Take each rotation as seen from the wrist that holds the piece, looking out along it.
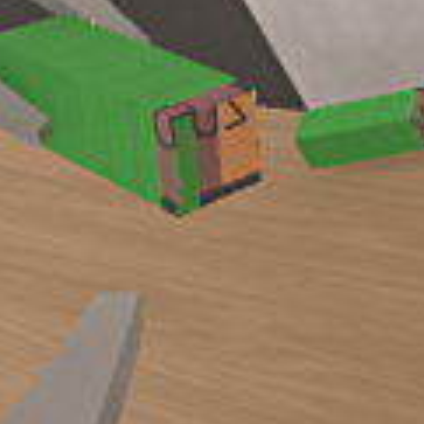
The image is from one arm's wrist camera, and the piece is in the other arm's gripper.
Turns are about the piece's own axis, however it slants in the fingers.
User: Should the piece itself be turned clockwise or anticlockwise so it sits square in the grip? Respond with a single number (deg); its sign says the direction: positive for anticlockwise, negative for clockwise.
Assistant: -19
